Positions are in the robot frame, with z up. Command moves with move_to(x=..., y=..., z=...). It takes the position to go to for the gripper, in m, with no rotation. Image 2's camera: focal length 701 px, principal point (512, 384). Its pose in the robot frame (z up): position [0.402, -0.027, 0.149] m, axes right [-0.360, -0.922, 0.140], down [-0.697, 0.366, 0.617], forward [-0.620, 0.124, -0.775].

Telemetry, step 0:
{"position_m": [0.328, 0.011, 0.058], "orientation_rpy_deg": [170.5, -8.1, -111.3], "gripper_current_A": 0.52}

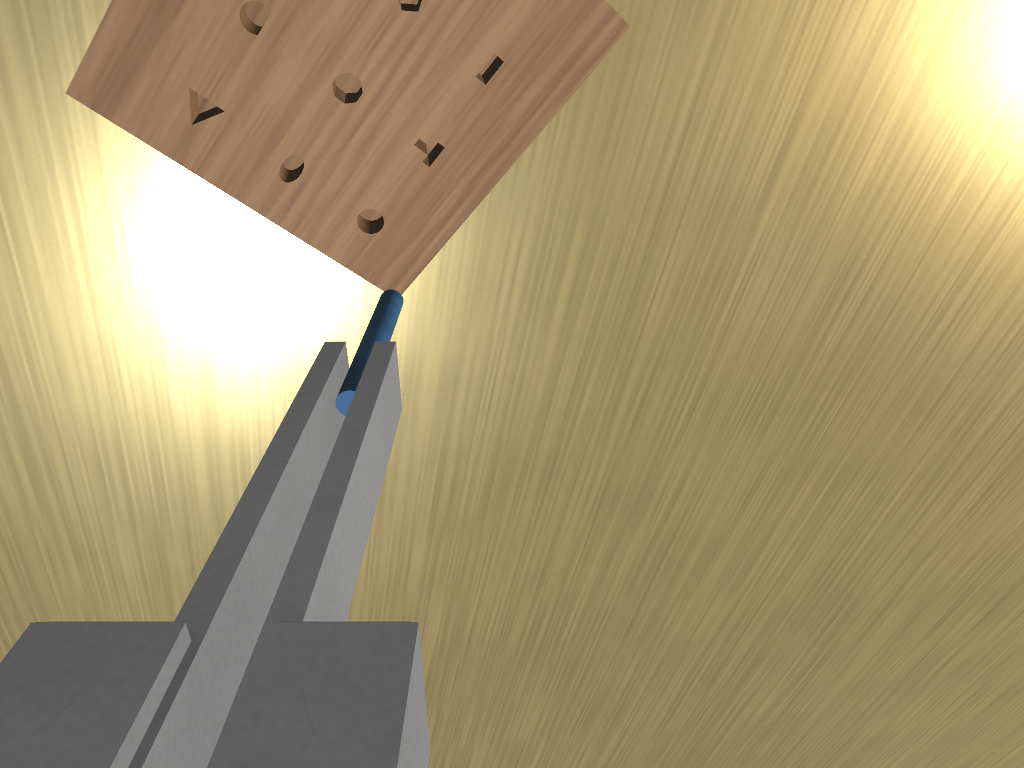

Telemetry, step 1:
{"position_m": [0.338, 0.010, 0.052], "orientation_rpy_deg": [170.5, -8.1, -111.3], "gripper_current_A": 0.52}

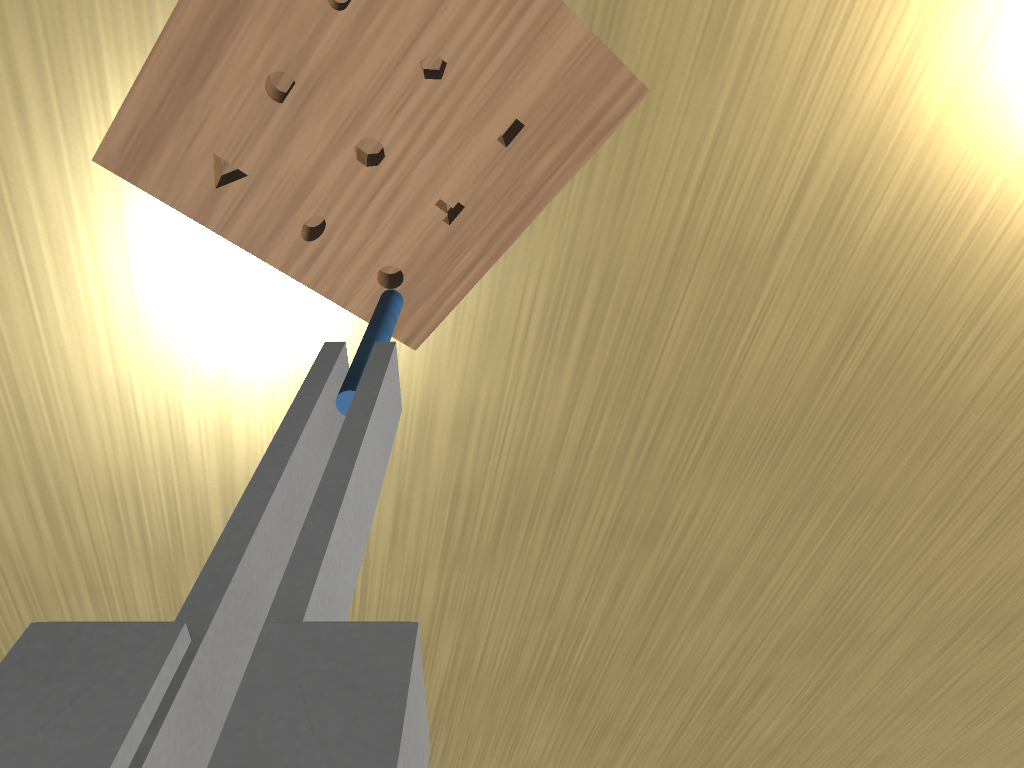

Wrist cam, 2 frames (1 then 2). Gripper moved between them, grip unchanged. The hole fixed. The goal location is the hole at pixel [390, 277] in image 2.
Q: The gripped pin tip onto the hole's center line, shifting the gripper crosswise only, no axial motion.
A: move_to(x=0.342, y=0.008, z=0.052)

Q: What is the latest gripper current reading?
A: 0.52 A

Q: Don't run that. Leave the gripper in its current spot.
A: move_to(x=0.338, y=0.010, z=0.052)

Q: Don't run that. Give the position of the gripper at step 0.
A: [0.328, 0.011, 0.058]
